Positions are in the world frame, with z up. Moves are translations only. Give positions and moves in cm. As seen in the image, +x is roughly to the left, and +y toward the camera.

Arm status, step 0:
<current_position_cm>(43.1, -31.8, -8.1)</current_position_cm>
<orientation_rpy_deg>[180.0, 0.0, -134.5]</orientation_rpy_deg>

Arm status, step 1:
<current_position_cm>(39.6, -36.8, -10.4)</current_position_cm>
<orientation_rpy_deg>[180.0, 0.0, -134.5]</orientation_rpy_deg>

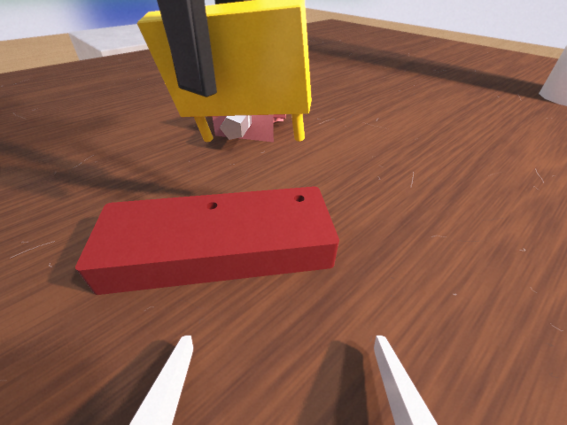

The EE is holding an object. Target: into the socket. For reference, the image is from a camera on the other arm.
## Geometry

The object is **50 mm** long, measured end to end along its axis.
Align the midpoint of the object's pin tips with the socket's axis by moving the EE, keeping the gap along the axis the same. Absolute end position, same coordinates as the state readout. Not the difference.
(39.7, -35.8, -10.4)

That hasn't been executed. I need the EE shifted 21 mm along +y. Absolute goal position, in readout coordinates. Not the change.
(39.6, -34.7, -10.4)

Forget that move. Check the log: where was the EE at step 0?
(43.1, -31.8, -8.1)
